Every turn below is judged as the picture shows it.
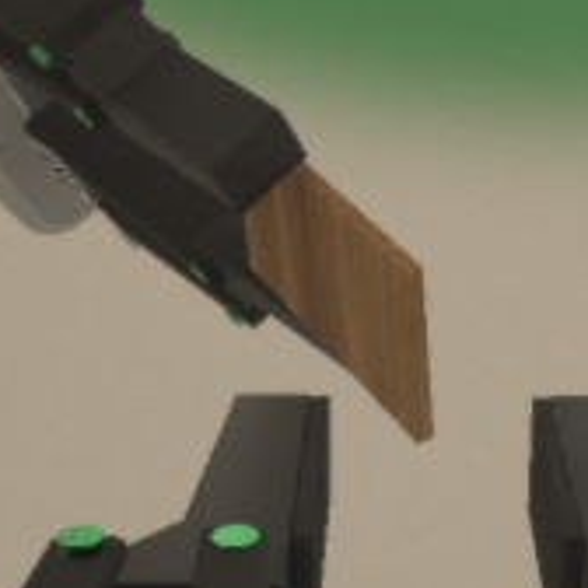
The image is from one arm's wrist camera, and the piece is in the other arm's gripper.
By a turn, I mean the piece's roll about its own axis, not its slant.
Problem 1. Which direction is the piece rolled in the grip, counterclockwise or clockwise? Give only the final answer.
Clockwise
